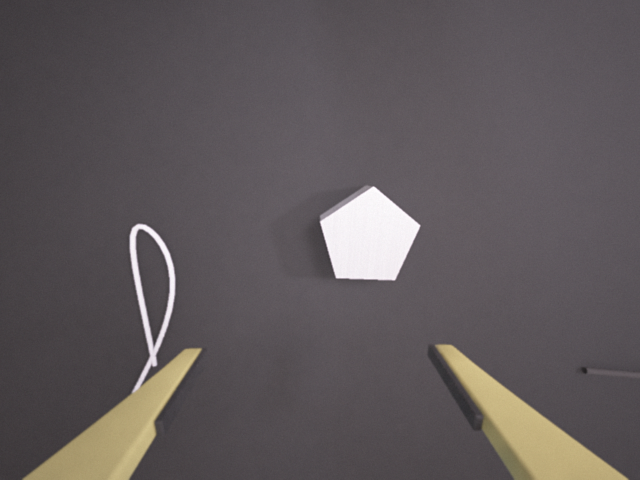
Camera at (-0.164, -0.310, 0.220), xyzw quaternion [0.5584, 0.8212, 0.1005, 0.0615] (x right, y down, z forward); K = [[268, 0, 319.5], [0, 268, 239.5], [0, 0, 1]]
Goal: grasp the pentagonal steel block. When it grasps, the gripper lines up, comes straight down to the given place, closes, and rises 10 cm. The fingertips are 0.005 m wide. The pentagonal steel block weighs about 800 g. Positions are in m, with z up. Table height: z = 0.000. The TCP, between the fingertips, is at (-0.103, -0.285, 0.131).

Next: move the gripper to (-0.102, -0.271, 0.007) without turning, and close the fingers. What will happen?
A finger hits the pentagonal steel block on the way in.

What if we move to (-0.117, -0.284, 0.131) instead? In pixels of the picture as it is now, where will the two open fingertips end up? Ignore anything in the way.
(222, 323) and (446, 320)

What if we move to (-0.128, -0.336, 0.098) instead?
(145, 227) and (324, 225)

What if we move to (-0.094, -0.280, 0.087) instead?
(244, 317) and (395, 315)

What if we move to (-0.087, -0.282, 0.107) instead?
(226, 351) and (398, 348)

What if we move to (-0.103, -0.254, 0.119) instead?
(290, 358) and (481, 355)

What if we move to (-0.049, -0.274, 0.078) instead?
(236, 375) and (370, 372)

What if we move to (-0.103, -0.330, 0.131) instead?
(90, 313) and (318, 310)
